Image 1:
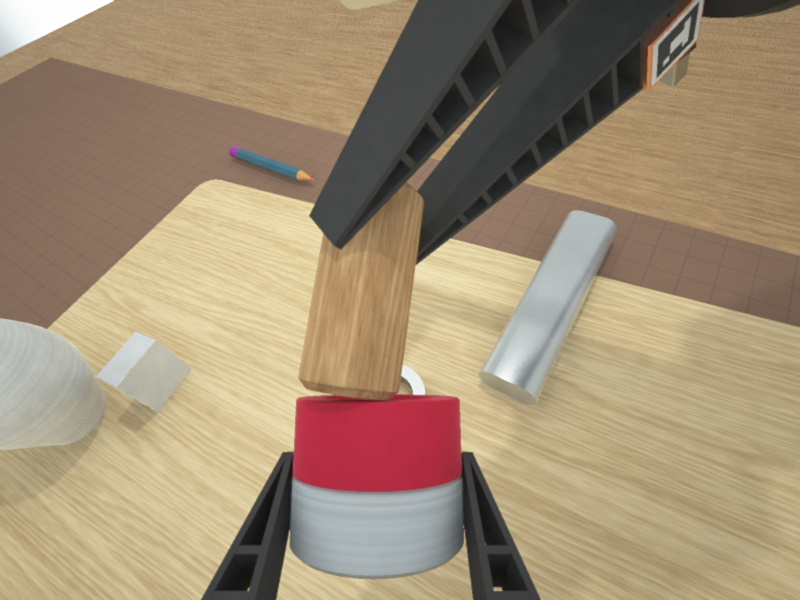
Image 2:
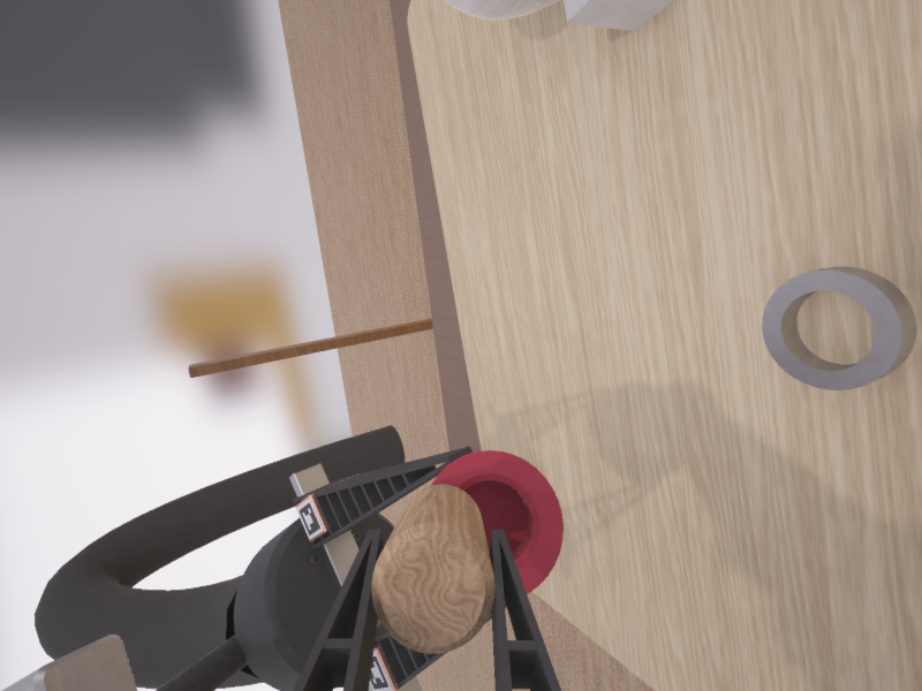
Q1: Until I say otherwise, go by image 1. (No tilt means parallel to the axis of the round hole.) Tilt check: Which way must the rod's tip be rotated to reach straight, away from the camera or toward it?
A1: The tip must be rotated 2° toward the camera.
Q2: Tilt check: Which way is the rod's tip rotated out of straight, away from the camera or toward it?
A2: The tip is rotated 2° away from the camera.
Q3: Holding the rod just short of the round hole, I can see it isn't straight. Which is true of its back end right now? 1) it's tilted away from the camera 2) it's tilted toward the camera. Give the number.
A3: 2
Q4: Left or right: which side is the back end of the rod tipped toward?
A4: Right
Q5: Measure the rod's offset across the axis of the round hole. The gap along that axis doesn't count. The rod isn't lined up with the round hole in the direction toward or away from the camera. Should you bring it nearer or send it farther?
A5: Farther
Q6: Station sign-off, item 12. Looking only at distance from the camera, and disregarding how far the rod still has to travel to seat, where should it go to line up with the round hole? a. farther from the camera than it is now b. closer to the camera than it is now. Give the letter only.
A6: a
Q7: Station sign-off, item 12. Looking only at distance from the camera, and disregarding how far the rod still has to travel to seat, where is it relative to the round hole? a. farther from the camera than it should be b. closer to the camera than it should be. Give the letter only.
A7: b
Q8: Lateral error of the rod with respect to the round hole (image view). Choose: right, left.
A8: Left
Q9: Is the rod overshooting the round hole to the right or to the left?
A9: left
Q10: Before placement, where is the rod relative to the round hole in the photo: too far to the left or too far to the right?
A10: It's too far to the left.
